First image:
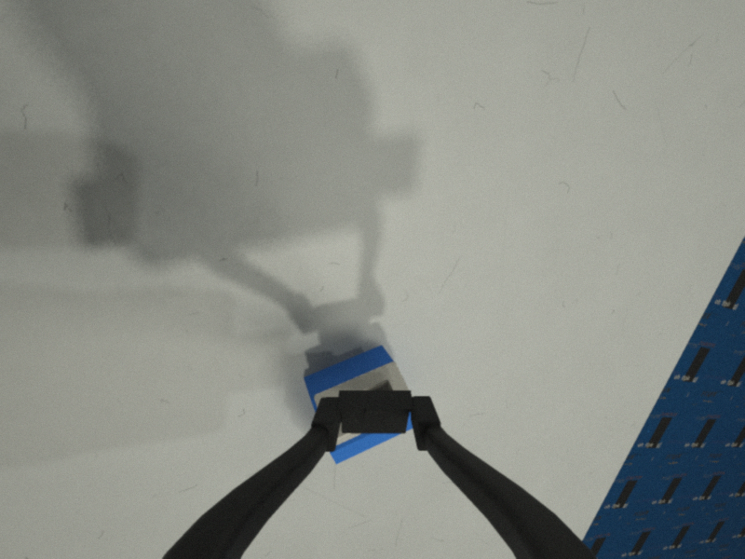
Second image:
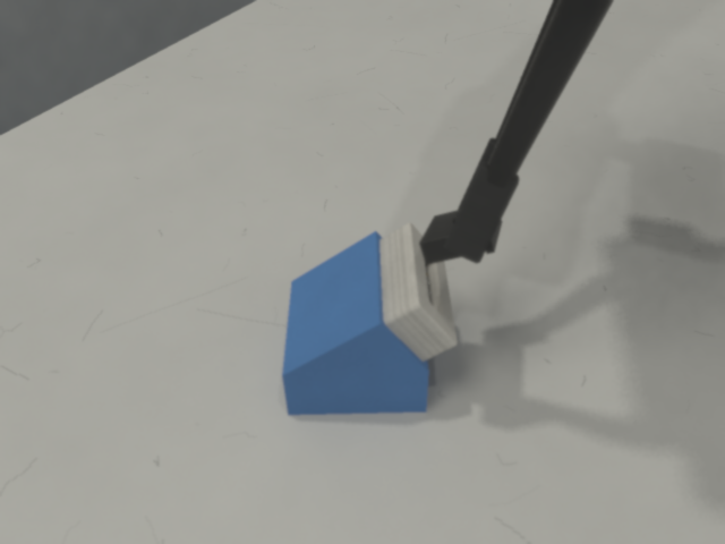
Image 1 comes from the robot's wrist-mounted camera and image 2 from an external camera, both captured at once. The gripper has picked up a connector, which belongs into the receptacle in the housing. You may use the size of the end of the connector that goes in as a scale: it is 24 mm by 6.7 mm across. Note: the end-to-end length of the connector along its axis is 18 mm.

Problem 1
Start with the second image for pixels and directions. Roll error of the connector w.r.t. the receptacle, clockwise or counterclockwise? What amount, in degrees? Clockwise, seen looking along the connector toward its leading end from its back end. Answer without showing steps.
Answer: clockwise, 23°
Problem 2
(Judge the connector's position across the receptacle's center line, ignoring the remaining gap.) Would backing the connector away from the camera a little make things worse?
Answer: No
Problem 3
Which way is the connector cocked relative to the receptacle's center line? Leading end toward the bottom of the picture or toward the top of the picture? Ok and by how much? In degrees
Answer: up, 16°
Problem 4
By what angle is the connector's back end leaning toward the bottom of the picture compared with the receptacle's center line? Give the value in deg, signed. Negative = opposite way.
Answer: 16
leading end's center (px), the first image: (373, 425)
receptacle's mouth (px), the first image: (364, 399)
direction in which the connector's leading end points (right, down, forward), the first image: [-0.03, 0.73, 0.68]
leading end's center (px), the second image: (429, 239)
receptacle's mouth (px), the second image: (432, 280)
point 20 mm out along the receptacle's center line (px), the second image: (494, 247)
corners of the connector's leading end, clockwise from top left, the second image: (433, 215), (440, 236), (425, 265), (418, 242)
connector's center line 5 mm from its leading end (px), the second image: (447, 235)
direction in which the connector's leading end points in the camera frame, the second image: [-0.91, 0.20, 0.35]
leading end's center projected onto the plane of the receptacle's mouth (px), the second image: (408, 251)
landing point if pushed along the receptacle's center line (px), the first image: (373, 429)
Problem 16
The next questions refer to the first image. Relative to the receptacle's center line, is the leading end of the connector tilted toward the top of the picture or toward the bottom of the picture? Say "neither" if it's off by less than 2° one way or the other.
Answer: down
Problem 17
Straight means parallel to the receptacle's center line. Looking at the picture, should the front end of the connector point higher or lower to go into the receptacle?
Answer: higher
